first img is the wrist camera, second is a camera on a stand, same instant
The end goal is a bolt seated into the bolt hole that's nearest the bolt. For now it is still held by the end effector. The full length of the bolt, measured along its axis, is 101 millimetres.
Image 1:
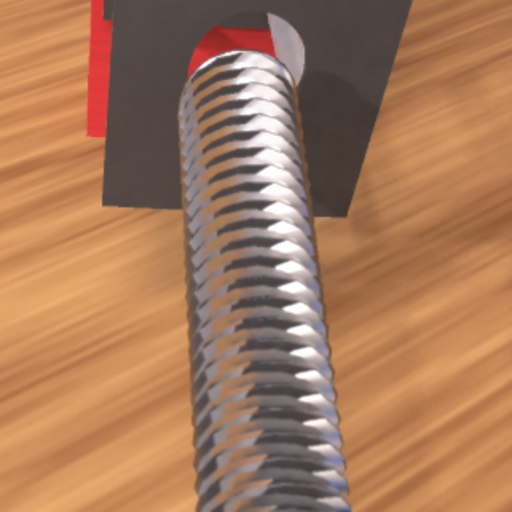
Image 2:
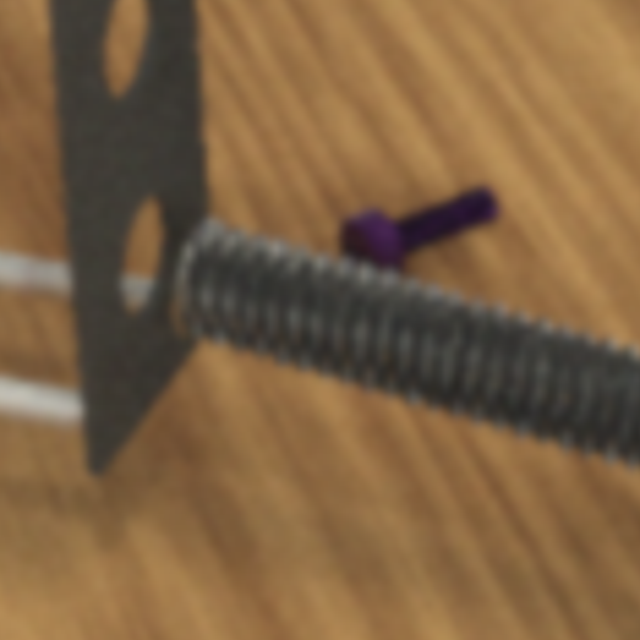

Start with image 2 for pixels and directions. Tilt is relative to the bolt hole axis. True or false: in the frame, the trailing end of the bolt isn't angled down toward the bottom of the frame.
False

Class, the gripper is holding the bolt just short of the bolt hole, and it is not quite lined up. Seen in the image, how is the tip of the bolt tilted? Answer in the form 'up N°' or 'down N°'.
up 7°

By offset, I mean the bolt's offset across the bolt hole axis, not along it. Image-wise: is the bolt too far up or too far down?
Too far down

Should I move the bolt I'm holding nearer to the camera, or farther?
I should move it farther.

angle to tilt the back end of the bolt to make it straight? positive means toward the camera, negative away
+5°
